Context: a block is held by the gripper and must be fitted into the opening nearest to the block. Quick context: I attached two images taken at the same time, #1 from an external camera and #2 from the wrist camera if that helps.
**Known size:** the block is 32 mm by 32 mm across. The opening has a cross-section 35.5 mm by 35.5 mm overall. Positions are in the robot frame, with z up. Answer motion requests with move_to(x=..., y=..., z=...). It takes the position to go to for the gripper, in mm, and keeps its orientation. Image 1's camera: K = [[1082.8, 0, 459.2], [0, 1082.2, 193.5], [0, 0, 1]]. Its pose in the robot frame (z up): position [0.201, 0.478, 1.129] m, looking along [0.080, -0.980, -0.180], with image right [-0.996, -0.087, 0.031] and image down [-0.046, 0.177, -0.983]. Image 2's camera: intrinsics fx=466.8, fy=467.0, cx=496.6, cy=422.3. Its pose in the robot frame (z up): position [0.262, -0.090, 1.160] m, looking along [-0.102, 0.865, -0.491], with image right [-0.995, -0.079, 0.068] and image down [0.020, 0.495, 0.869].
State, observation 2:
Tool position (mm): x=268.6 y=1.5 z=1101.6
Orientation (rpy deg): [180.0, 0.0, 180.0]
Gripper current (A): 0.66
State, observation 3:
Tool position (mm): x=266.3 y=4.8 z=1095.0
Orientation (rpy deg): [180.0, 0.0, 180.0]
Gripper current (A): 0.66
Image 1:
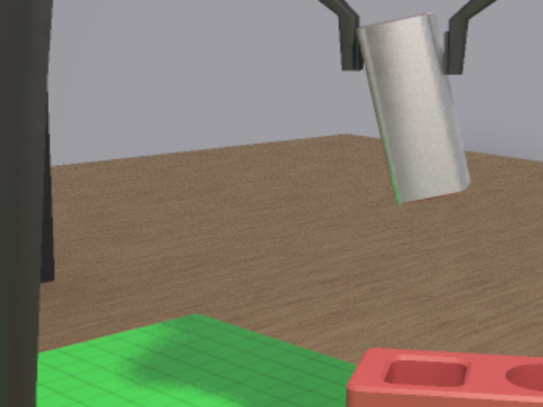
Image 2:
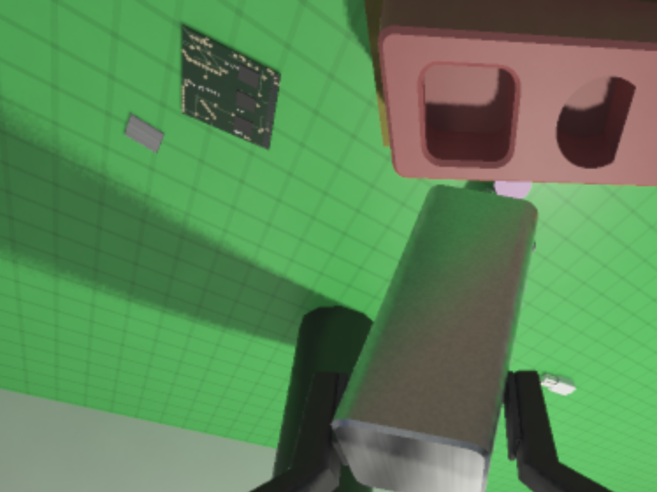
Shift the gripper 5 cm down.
move_to(x=266.3, y=4.8, z=1045.0)
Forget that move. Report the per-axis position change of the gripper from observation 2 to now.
x=-2.3 y=3.3 z=-6.6
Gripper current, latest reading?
0.66 A
